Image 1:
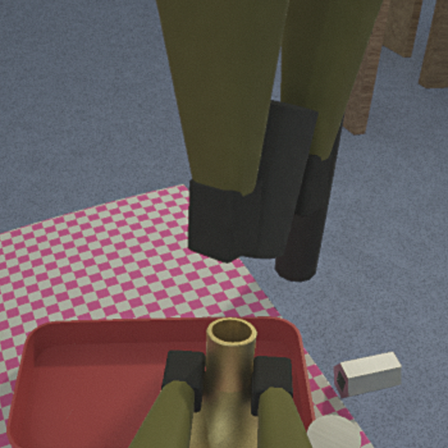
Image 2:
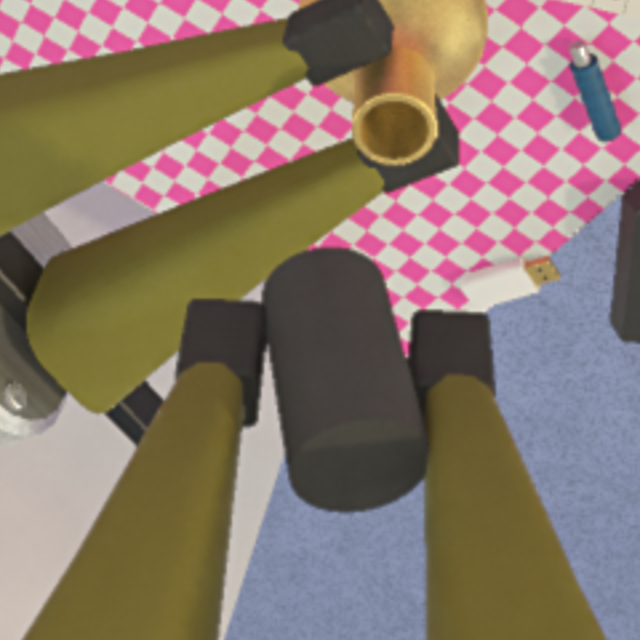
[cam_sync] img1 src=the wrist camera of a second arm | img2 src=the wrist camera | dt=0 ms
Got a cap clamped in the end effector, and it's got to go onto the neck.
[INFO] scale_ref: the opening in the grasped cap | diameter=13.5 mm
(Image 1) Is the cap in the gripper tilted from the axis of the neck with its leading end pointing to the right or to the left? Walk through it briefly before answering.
Leading end at (245, 244)
30 mm back along its center line: (275, 106)
If it were straight, that would be at (256, 106)
The difference has a component of 19.0 px to the right
At about 5.17 px/mm, that's 19.0 / 5.17 = 3.7 mm
Its rear end leans asin(3.7 / 30) = 7° that way, so its leading end points to the left
=> left

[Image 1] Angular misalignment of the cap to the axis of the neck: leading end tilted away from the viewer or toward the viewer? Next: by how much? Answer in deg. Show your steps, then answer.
If it were straight, the cap would be seen about 64° from end-on
It's seen about 73° from end-on
Its rear end leans 73 - 64 = 9° away from the viewer, so its leading end points toward the viewer
=> 9° toward

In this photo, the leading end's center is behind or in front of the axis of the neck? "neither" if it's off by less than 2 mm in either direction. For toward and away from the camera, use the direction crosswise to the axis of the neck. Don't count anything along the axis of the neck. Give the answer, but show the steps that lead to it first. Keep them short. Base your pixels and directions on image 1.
Image 1: leading end at (245, 244), neck at (231, 330)
Image 2: leading end at (323, 293), neck at (394, 130)
Let g be the gap along the axis, d the offset away from image 1's camera, and s the offset to the right in image 1
s ≈ 1.4 mm
In image 1 it looks 18.6 mm out along the axis: 0.83 g + 0.56 d = 18.6
In image 2 it looks -9.7 mm across the axis (right is positive): 0.89 d + 0.46 s = -9.7
Solving: g = 30.3 mm, d = -11.6 mm
=> in front
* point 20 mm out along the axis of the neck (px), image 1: (237, 262)
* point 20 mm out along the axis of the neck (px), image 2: (394, 207)
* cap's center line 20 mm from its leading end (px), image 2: (346, 401)
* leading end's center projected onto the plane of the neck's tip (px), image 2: (331, 167)
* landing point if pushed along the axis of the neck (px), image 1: (235, 358)
